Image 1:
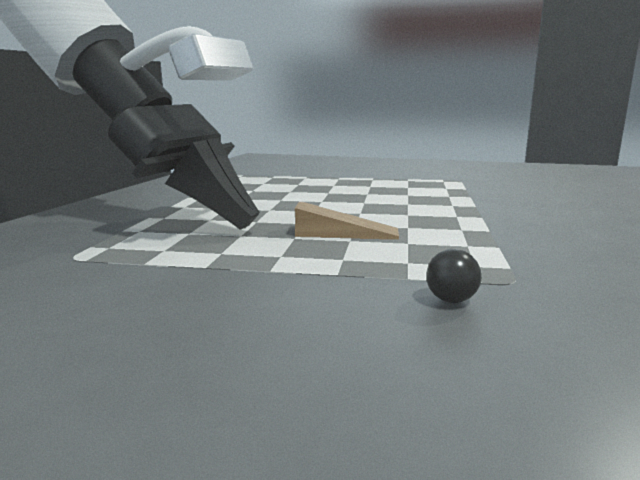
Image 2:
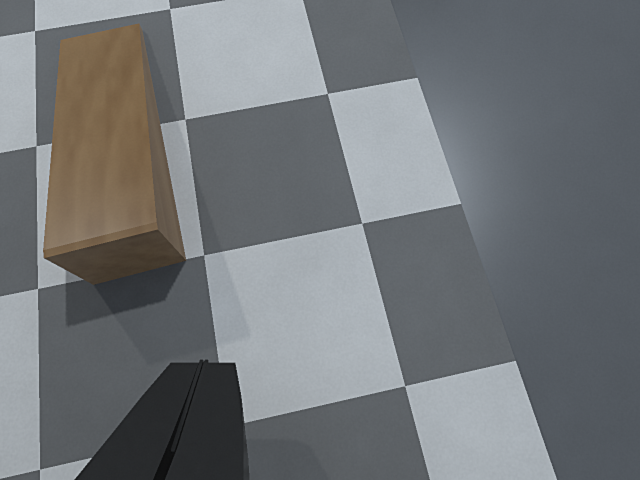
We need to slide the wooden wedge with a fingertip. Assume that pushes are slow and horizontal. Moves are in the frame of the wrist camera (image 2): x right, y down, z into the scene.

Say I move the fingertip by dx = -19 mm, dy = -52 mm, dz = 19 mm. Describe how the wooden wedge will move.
It slides, and turns counterclockwise by about 10° (seen from above).

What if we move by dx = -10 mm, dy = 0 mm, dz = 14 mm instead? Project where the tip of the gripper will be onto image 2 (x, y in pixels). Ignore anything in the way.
(182, 370)
